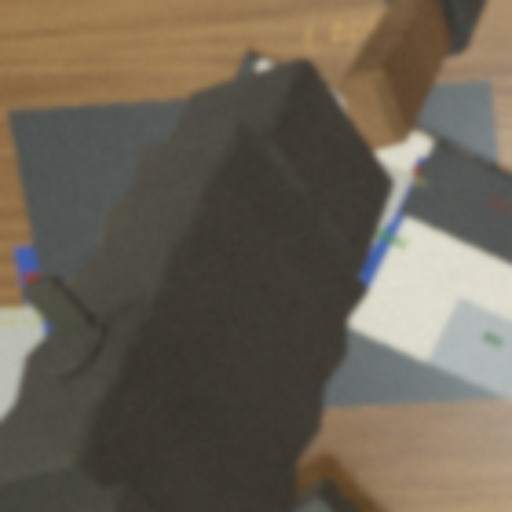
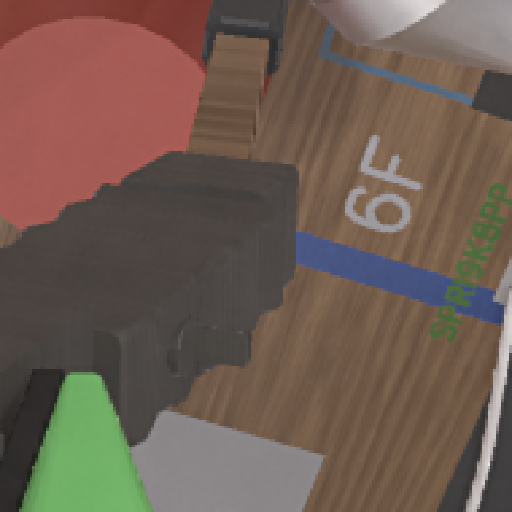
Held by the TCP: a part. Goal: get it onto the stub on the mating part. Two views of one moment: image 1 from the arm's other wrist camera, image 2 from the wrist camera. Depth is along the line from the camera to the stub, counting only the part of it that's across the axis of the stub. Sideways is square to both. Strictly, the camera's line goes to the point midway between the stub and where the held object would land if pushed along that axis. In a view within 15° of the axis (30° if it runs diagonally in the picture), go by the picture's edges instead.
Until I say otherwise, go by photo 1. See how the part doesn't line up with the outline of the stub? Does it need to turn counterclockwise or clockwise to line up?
clockwise

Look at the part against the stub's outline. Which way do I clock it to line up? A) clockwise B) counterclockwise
A

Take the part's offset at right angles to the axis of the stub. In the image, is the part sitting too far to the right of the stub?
No

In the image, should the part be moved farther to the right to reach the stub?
Yes

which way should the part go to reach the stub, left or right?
right

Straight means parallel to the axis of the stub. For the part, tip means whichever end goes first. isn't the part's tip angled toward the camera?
yes

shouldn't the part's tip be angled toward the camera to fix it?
no

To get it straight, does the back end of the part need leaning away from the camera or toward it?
Toward the camera
